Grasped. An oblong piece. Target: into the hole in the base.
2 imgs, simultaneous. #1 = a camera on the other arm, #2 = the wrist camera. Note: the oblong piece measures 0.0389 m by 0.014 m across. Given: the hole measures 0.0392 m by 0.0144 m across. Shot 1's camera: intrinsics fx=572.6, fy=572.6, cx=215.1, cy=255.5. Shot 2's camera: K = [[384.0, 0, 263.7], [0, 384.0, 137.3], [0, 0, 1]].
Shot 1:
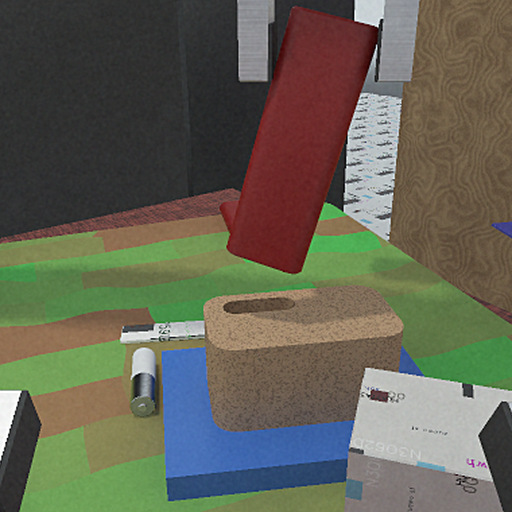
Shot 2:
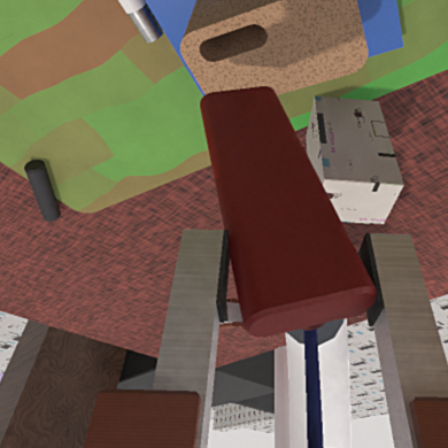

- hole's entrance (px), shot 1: (259, 305)
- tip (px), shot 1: (263, 260)
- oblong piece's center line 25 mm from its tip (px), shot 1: (277, 213)
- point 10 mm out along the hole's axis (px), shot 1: (258, 288)
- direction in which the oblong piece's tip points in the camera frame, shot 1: [-0.24, 0.90, 0.37]
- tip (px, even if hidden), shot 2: (238, 99)
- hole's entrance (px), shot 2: (232, 43)
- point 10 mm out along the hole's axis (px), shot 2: (231, 53)
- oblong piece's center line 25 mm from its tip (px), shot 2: (248, 128)
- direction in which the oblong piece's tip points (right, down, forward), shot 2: [-0.24, -0.60, 0.77]
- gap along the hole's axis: 32.6 mm
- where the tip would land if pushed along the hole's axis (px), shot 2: (242, 64)
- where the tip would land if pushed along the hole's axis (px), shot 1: (263, 318)
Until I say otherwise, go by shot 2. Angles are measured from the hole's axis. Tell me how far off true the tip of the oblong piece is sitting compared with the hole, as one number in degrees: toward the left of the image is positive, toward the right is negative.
14°
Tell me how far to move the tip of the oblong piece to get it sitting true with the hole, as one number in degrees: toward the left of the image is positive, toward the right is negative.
-14°
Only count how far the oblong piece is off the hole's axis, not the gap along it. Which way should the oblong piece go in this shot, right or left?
It should go left.
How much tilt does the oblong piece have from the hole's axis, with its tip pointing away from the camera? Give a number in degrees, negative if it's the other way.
8
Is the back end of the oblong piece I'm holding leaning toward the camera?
Yes.
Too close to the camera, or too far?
Too far.
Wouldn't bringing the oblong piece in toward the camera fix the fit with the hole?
Yes
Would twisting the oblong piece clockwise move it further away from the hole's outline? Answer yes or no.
Yes
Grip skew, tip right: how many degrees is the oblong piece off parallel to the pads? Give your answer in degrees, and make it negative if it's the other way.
-15
